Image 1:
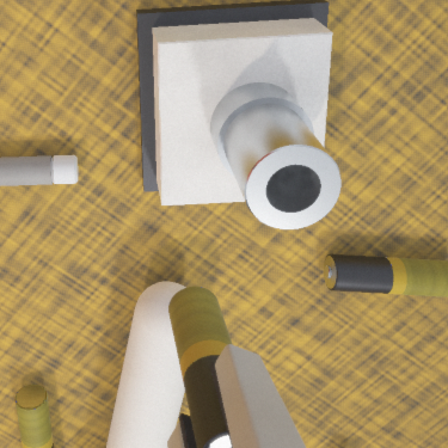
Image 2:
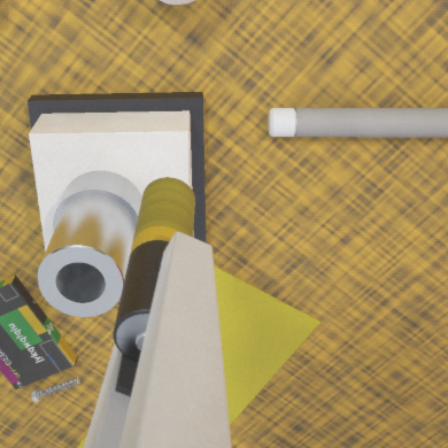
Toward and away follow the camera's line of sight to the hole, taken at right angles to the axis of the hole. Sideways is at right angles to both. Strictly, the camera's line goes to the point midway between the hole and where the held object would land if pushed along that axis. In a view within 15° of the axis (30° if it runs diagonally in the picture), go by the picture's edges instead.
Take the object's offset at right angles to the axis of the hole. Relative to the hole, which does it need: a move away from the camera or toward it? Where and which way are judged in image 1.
toward
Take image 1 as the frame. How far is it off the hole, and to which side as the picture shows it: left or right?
37.1 mm to the left
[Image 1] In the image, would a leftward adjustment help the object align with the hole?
No
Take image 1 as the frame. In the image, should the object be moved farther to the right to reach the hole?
Yes
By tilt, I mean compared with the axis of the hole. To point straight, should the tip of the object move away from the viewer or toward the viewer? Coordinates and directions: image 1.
toward
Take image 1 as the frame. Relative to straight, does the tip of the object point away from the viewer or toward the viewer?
away
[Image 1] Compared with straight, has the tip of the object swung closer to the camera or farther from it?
farther
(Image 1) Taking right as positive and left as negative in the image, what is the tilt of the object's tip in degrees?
-2°
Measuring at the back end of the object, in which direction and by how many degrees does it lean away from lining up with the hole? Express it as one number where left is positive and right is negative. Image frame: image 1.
-2°
